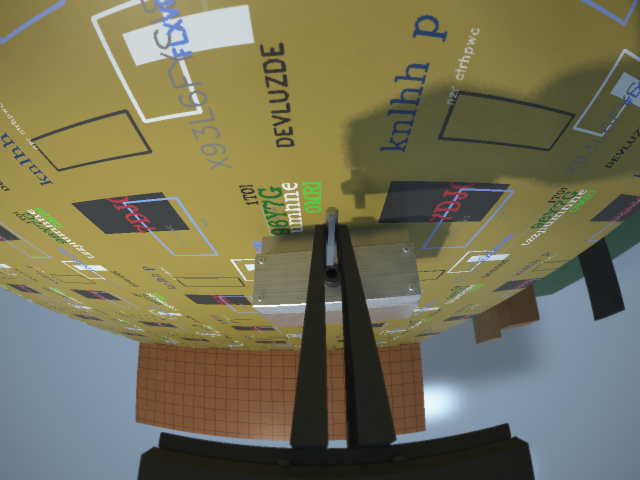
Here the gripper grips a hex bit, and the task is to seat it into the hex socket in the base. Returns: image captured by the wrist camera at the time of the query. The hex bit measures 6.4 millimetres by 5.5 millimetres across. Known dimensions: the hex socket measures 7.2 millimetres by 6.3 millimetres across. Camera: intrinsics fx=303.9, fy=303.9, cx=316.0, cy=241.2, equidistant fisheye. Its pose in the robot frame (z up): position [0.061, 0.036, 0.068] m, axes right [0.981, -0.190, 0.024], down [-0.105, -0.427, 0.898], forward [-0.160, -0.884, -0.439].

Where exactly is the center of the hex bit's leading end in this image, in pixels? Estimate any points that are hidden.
(329,262)
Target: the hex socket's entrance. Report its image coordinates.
(332,272)
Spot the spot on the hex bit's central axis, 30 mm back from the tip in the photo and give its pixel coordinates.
(331,222)
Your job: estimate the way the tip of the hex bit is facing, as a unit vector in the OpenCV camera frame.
[0.00, 0.71, 0.70]
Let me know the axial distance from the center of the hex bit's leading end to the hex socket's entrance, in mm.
10.5 mm
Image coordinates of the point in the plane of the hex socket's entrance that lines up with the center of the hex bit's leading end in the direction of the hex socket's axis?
(331,268)
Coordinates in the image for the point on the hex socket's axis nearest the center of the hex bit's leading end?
(330,266)
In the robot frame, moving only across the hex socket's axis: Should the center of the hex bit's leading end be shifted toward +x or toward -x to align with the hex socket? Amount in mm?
+x, 0.1 mm
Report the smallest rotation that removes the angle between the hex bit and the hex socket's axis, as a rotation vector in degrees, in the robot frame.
[19, -1, 8]
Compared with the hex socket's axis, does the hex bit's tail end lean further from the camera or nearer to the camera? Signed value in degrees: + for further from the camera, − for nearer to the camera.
18
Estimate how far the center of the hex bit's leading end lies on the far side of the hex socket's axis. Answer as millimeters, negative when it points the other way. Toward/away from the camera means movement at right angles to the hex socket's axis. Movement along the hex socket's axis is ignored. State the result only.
2.6
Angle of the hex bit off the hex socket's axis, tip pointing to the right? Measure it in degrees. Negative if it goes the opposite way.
-12
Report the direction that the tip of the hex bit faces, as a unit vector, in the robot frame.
[-0.19, -0.92, 0.33]
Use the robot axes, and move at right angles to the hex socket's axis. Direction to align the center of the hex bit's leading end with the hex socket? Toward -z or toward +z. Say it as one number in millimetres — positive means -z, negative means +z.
-2.6
